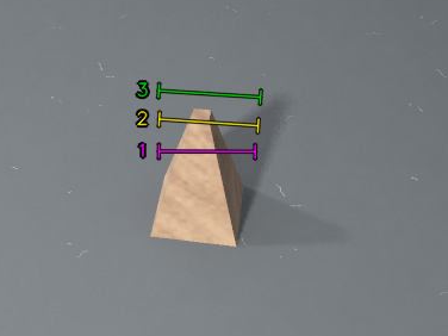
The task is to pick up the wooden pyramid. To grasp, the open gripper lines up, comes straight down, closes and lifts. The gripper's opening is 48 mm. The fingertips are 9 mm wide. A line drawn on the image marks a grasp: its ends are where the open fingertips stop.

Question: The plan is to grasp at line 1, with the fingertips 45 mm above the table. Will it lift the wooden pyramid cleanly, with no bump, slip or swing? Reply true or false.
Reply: true
